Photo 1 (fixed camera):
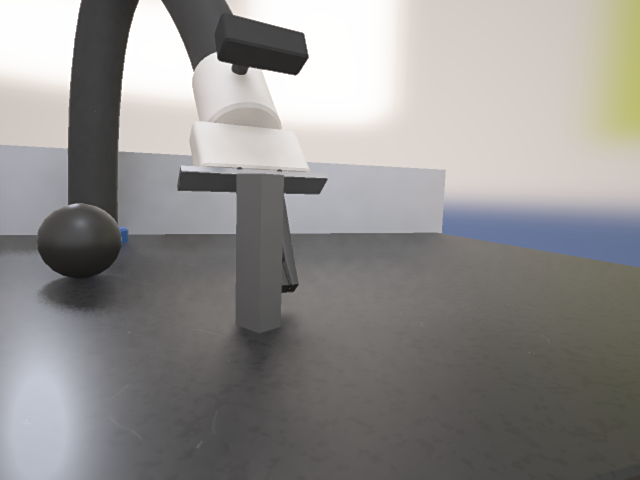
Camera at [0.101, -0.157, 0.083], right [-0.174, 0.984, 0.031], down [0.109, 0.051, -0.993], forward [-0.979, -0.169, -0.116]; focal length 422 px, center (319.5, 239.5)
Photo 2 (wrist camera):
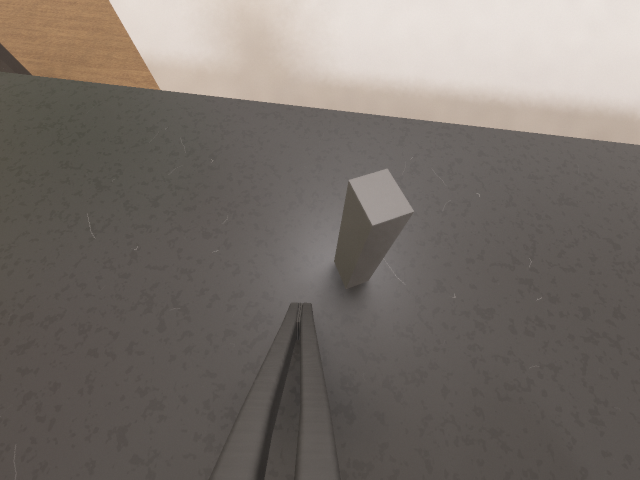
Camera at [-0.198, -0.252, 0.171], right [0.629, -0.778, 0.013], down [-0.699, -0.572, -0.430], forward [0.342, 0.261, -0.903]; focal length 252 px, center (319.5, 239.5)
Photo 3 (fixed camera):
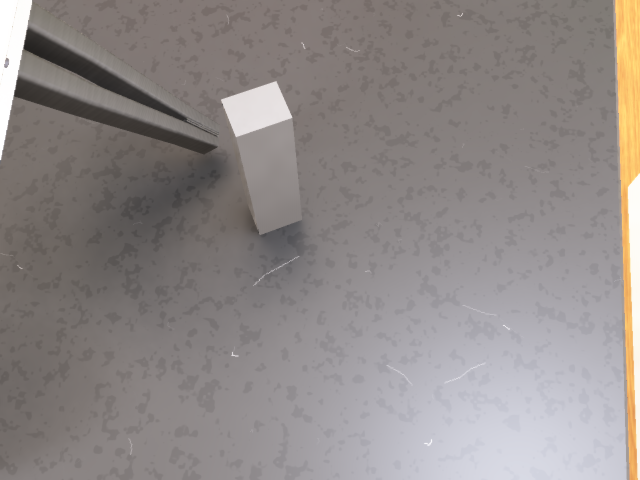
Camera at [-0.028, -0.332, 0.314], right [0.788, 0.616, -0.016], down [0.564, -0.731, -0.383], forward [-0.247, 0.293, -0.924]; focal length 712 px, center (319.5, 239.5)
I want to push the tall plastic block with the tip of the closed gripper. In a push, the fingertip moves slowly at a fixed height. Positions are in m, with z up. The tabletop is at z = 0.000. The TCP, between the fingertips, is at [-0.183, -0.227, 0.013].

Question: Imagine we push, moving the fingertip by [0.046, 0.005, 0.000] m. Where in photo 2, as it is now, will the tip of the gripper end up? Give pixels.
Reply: [339, 252]

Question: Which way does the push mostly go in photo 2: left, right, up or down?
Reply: up

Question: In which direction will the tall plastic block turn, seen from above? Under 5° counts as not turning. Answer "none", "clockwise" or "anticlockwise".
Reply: clockwise

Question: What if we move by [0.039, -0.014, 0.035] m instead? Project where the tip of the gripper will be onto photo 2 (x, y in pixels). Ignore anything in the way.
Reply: [366, 256]

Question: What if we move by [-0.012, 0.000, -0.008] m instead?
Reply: [290, 328]
